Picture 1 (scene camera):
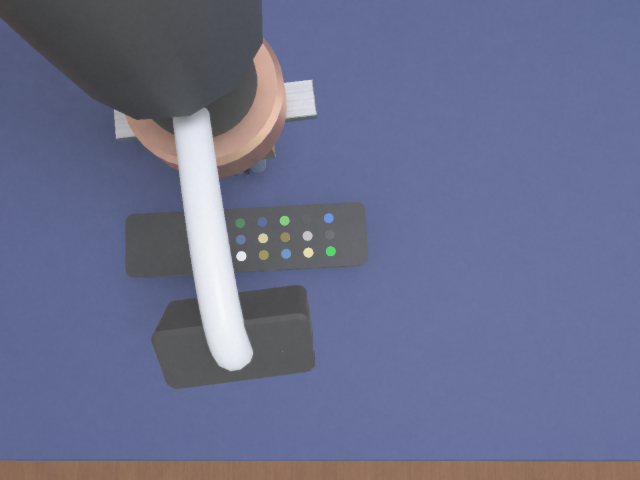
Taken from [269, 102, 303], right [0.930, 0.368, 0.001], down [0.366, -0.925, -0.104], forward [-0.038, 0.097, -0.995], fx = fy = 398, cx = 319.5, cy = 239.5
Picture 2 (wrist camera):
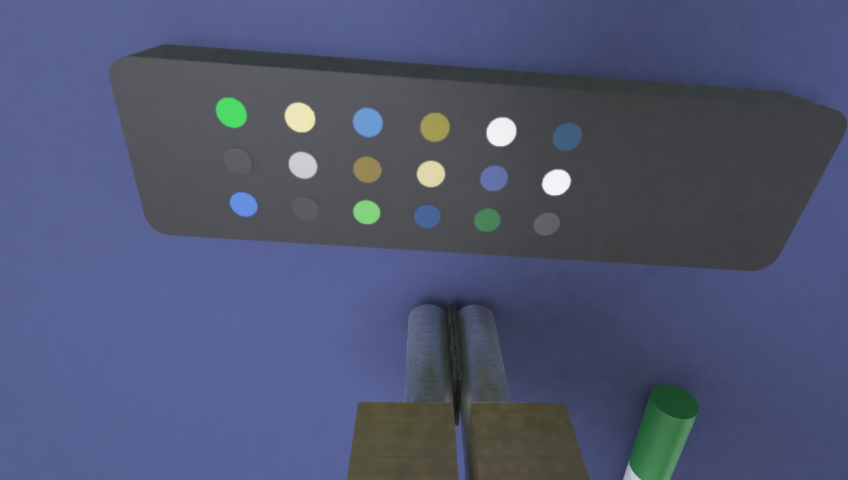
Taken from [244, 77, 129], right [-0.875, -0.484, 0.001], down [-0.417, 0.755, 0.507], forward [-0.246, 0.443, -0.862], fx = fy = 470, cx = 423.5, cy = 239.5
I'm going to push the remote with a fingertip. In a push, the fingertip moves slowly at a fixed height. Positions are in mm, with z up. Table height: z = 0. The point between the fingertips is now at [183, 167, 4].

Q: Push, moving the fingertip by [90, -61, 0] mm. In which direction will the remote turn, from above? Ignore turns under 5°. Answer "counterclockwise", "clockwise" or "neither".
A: clockwise

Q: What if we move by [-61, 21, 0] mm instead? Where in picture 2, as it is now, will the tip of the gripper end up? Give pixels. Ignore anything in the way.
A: [557, 418]

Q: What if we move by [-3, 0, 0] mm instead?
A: [459, 330]
